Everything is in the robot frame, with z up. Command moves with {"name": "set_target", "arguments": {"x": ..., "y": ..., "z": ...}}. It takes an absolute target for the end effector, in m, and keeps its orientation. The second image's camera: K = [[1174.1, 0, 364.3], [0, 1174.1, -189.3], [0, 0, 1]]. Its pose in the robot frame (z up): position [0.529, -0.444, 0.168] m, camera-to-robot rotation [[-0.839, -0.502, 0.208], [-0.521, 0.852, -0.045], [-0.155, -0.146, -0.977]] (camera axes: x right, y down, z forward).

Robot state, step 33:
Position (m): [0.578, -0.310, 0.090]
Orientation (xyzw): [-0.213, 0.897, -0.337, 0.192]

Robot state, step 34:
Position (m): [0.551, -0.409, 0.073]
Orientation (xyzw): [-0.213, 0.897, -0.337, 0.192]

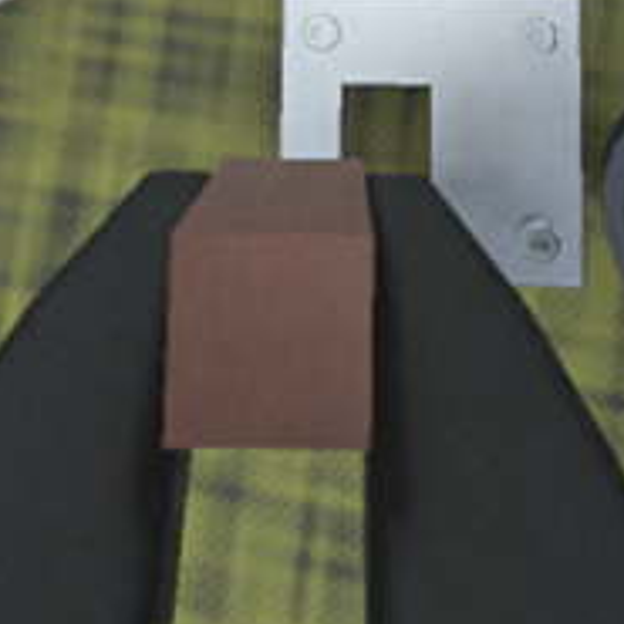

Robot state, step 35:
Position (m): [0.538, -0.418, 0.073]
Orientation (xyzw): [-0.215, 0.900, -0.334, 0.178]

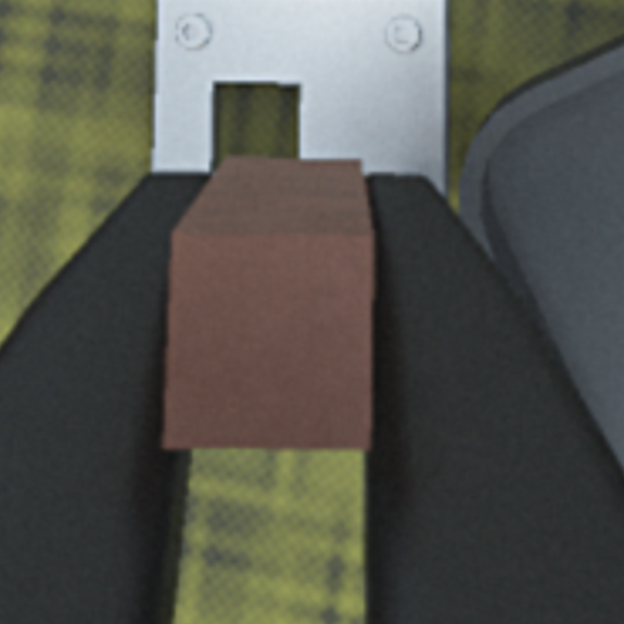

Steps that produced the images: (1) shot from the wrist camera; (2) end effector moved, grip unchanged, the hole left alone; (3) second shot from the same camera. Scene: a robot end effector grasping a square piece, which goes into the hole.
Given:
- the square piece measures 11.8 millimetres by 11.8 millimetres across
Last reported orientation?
[-0.215, 0.900, -0.334, 0.178]
